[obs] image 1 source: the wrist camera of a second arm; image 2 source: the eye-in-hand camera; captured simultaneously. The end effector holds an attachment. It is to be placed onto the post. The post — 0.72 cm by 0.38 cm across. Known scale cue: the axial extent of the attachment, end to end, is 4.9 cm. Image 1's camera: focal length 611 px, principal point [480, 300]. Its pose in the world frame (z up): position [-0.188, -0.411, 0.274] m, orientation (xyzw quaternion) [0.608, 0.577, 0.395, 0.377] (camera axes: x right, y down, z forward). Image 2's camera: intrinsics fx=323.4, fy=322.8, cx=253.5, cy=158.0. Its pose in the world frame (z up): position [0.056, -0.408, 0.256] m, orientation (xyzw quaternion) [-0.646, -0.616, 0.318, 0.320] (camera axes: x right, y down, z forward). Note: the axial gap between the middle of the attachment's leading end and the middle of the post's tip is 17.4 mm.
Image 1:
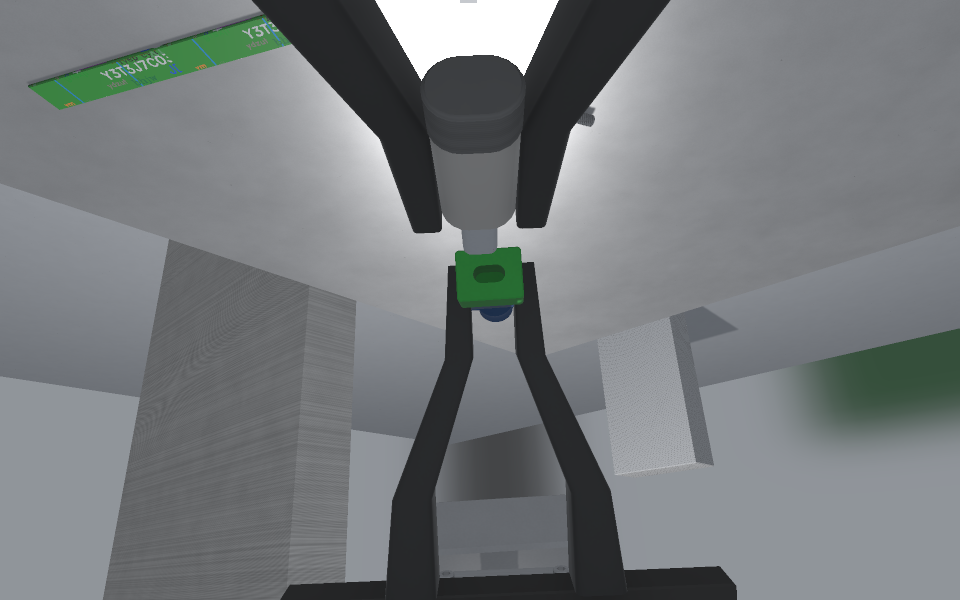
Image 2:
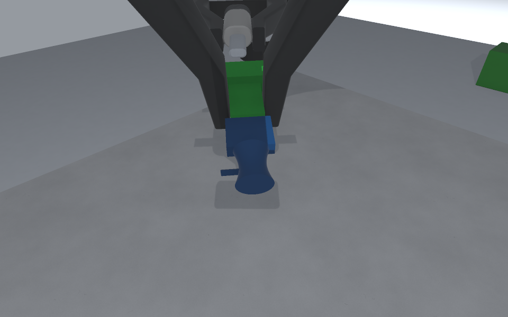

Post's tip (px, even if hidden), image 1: [480, 247]
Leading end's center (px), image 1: [489, 273]
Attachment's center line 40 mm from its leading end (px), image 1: [494, 302]
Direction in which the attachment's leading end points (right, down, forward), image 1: [-0.06, -0.18, -0.98]
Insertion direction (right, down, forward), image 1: [-0.02, -0.34, -0.94]
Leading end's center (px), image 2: [242, 75]
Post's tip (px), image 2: [237, 54]
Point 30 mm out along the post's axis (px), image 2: [237, 90]
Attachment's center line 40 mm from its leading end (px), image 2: [251, 158]
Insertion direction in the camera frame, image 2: [-0.04, -0.65, 0.76]
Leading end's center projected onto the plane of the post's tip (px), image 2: [242, 56]
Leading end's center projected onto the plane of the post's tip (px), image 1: [488, 242]

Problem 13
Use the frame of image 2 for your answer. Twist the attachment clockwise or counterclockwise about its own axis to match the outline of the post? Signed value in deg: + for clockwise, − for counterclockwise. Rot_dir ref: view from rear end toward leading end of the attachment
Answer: 0

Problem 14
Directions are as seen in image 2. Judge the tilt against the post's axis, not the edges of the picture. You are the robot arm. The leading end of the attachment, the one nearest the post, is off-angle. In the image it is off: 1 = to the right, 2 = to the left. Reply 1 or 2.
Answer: 2

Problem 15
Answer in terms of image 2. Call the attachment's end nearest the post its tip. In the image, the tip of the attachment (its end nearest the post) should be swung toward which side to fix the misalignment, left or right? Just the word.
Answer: right

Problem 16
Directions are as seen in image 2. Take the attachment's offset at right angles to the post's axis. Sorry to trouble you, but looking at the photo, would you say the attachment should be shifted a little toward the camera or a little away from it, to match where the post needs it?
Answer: toward

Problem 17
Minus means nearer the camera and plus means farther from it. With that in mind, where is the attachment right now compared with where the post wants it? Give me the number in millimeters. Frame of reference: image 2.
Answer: +1.0 mm

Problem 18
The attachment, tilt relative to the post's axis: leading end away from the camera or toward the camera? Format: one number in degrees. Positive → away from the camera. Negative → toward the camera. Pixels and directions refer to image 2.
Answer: -9

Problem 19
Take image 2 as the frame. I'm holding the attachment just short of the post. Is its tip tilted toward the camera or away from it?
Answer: Toward the camera.

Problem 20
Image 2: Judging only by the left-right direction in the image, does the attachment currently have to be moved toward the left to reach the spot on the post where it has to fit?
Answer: Yes

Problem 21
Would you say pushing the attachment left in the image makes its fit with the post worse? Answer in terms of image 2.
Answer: No
